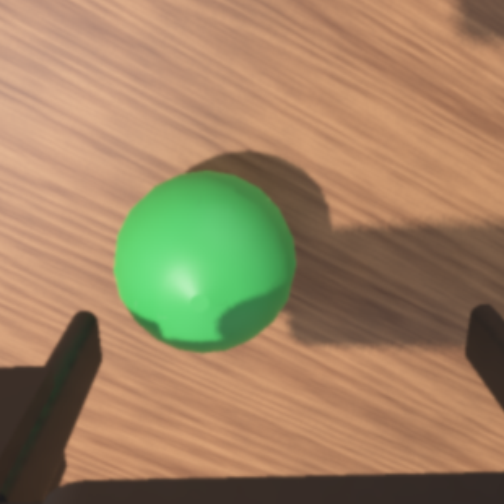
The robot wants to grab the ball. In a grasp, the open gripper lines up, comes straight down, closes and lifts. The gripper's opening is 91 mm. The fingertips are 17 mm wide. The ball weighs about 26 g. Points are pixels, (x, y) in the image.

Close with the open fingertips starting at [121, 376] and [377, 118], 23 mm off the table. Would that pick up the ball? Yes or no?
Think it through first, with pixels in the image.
Way in: clear.
The fingers overlap it by 20 mm from their tips.
Width at the pads: 42 mm
Once gripped, the pads press on it about 10° from head-on.
Weight: about 26 g
Center of mass: [206, 261], 5 mm horizontally from the middle of where it's gripped
The pads can hold that.
Answer: Yes
